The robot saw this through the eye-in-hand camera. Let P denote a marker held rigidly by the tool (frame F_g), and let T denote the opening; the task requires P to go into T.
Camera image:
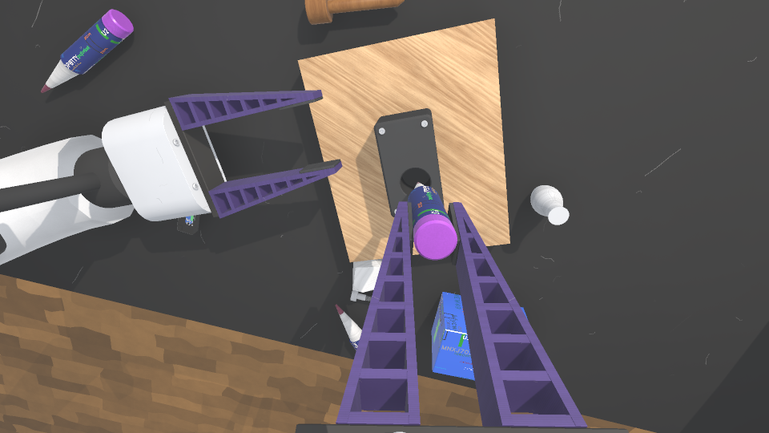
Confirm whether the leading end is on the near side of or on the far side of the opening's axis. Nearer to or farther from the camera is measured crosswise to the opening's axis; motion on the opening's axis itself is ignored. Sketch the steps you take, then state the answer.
Leading end at (418, 183), opening at (415, 183)
Gap along the axis ≈ 11.3 mm
Pushed straight in, it lands at (418, 178)
Its miss has a component of 5.1 px to the near side
Scale that way ≈ 1.34 px/mm
Offset = 5.1 / 1.34 = 3.8 mm
=> near side

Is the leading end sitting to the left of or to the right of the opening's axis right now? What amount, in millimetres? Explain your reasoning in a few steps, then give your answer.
Leading end at (418, 183), opening at (415, 183)
Gap along the axis ≈ 11.3 mm
Pushed straight in, it lands at (418, 178)
Its miss has a component of 2.9 px right
Scale that way ≈ 1.41 px/mm
Offset = 2.9 / 1.41 = 2.1 mm
=> 2.1 mm right

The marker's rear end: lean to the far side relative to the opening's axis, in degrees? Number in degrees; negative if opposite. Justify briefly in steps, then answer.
Leading end at (418, 183)
50 mm back along its center line: (424, 204)
If it were straight, that would be at (416, 212)
The difference has a component of 7.7 px to the near side
At about 1.64 px/mm, that's 7.7 / 1.64 = 4.7 mm
Its rear end leans asin(4.7 / 50) = 5° that way, so its leading end points to the far side
=> -5

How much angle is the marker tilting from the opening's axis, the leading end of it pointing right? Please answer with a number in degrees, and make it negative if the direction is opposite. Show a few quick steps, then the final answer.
Leading end at (418, 183)
50 mm back along its center line: (424, 204)
If it were straight, that would be at (416, 212)
The difference has a component of 7.4 px right
At about 1.79 px/mm, that's 7.4 / 1.79 = 4.1 mm
Its rear end leans asin(4.1 / 50) = 5° that way, so its leading end points left
=> -5

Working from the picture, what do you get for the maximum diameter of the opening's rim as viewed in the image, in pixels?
30

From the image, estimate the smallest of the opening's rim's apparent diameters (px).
29

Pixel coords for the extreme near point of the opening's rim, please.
(416, 168)

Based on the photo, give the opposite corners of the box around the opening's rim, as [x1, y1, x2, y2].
[400, 168, 430, 197]

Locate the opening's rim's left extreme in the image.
(400, 182)

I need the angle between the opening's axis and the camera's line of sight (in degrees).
19

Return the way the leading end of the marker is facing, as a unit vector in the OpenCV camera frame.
[0.01, -0.32, 0.95]

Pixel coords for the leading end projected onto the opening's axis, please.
(414, 188)
